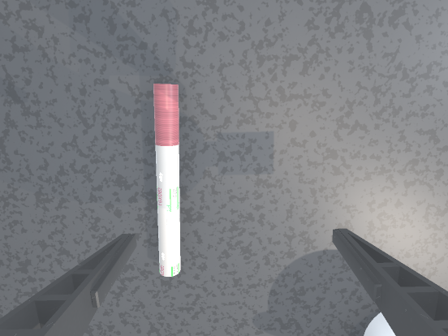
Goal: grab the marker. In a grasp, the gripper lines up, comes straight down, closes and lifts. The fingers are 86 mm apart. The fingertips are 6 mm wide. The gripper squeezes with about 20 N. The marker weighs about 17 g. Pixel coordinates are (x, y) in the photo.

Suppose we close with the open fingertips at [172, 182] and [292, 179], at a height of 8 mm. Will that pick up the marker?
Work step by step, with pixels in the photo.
Way in: a finger hits the marker at [165, 190].
Answer: No.
